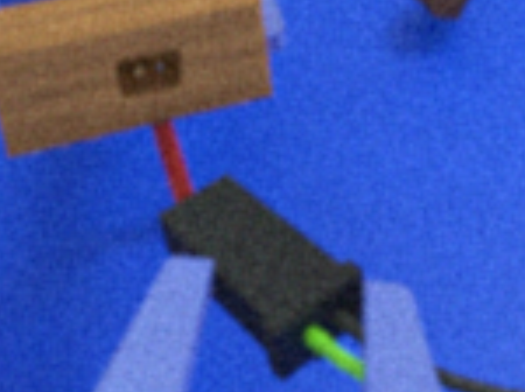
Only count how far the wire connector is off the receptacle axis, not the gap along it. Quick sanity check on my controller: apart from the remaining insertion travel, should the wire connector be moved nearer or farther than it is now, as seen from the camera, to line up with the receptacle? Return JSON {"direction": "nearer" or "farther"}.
{"direction": "nearer"}
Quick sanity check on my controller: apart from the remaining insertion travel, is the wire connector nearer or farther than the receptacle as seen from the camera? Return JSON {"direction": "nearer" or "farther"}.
{"direction": "farther"}
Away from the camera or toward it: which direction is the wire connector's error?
Away from the camera.
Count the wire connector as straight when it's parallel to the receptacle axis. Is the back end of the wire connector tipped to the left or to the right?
right
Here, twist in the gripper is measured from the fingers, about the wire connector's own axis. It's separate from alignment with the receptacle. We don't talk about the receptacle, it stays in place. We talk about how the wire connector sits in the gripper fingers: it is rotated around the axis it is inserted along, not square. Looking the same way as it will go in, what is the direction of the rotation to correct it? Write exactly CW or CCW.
CW
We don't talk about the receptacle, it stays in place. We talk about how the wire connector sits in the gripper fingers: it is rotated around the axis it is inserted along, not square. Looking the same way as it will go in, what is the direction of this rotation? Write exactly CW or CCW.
CCW
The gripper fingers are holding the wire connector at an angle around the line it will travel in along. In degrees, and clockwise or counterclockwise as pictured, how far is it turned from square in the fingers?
16.1 degrees, counterclockwise
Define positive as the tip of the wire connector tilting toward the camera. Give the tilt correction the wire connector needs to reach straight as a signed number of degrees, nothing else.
-7.3
